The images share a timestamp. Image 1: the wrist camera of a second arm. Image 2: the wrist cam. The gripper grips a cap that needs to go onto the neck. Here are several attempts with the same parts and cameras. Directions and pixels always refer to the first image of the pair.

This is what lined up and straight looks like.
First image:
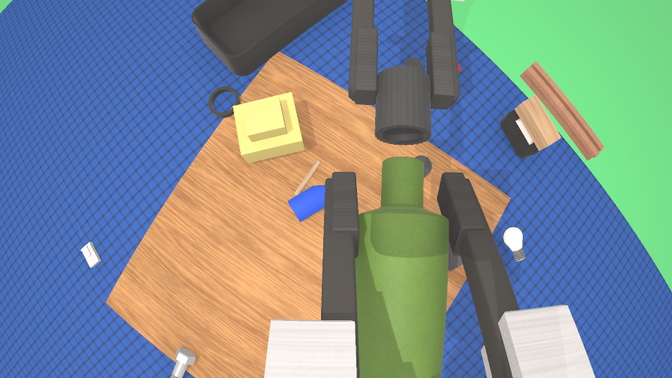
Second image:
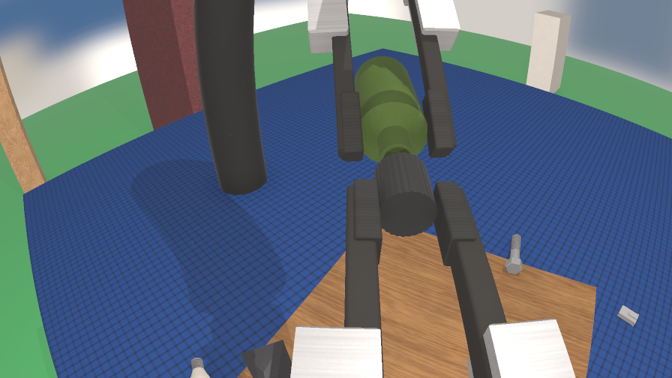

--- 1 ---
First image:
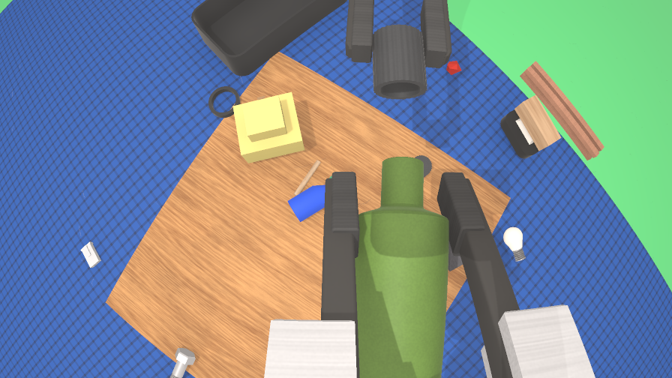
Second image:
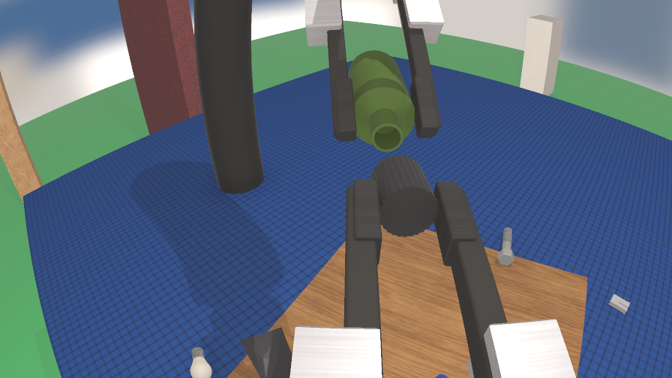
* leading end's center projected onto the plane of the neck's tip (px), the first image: (399, 163)
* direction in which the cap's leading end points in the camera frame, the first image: [0.00, 0.99, -0.12]
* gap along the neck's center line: 30 mm
